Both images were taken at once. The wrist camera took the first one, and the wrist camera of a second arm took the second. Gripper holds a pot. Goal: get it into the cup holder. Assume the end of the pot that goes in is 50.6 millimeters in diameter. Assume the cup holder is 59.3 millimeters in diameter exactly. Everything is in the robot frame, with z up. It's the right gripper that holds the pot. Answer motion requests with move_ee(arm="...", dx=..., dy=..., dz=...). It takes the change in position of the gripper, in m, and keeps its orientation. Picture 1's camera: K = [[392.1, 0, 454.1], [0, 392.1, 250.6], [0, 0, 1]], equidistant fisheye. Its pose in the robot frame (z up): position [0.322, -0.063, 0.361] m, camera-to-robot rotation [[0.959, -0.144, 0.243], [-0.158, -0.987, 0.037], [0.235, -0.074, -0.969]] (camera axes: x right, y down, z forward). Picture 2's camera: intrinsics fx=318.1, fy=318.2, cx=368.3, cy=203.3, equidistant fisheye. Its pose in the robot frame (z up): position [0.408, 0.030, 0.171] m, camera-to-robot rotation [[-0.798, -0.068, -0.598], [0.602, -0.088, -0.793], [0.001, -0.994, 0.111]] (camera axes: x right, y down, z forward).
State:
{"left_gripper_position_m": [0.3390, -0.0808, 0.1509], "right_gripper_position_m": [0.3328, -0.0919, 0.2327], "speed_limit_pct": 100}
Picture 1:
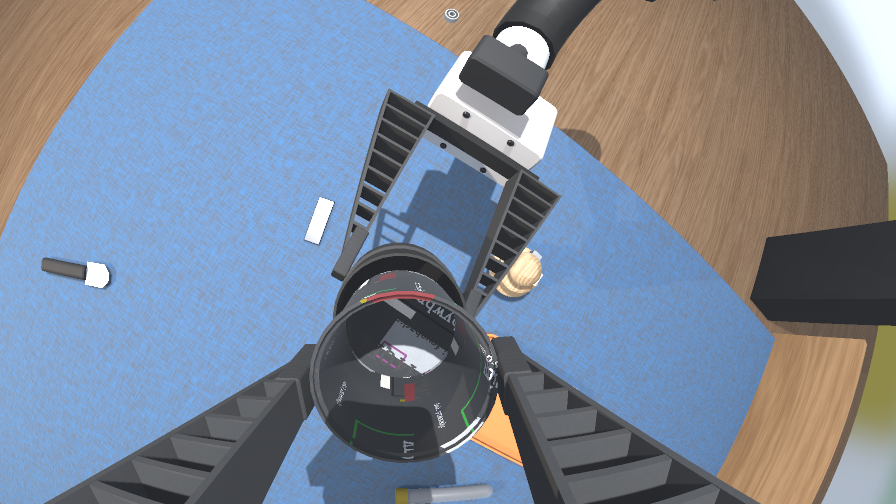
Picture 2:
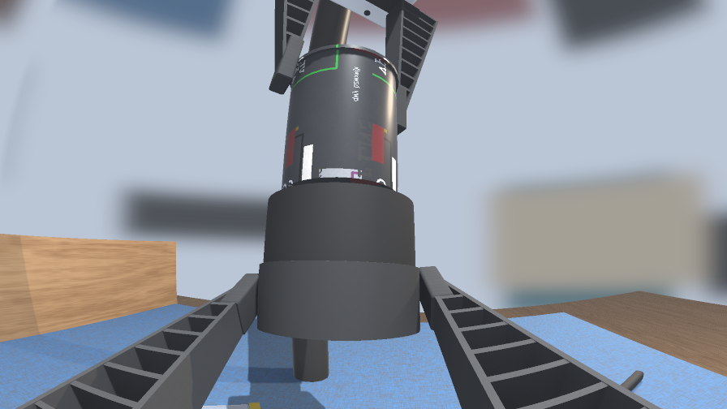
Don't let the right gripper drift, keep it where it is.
move_ee(arm="right", dx=0.0000, dy=0.0000, dz=0.0000)
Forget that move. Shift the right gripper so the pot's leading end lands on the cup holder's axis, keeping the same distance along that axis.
move_ee(arm="right", dx=0.0002, dy=0.0014, dz=0.0002)
